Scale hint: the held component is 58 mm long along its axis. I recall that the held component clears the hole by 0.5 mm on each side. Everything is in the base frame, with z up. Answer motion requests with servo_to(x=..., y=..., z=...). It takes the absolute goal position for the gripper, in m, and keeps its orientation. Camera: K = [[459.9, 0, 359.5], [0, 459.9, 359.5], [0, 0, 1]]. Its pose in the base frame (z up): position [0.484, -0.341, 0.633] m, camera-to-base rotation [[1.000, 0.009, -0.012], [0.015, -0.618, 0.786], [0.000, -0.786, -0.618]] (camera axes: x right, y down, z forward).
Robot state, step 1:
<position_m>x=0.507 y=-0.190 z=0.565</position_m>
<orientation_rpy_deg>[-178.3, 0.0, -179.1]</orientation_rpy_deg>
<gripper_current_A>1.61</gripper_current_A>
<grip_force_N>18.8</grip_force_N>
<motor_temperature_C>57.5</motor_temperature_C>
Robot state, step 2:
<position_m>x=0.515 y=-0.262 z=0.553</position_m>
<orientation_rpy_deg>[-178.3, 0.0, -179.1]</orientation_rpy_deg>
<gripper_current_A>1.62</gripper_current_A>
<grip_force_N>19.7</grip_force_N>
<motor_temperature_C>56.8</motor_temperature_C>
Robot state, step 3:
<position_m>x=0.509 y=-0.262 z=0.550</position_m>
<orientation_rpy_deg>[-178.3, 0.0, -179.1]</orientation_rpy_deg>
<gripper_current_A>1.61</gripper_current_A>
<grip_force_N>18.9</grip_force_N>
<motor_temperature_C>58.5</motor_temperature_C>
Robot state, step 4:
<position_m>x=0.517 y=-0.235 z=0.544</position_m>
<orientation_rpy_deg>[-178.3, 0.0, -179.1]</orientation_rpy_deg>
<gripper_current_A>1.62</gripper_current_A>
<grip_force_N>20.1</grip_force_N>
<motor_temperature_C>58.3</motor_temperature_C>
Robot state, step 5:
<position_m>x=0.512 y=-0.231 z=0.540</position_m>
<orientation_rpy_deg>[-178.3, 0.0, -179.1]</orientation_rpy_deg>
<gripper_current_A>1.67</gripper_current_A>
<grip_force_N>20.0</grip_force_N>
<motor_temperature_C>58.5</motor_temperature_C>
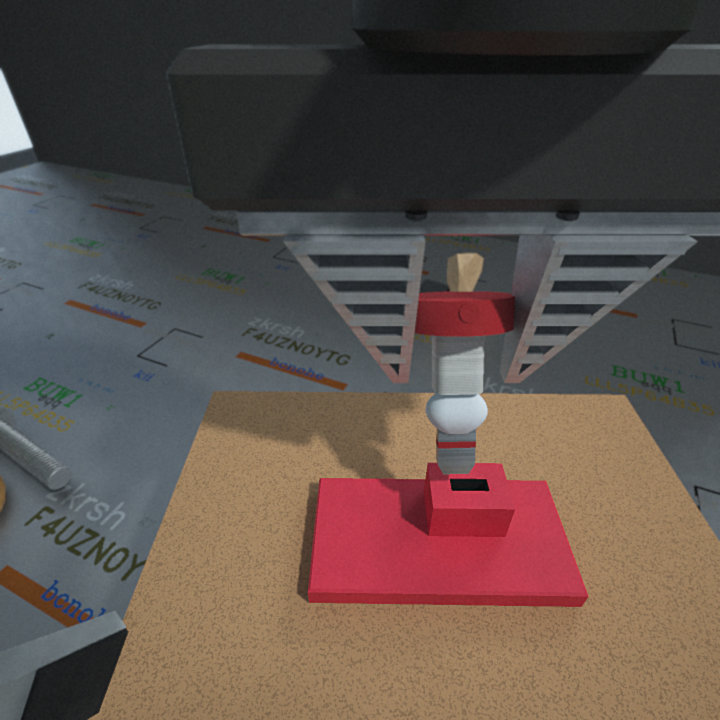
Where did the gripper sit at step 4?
x=0.517 y=-0.235 z=0.544

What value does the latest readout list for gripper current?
1.67 A
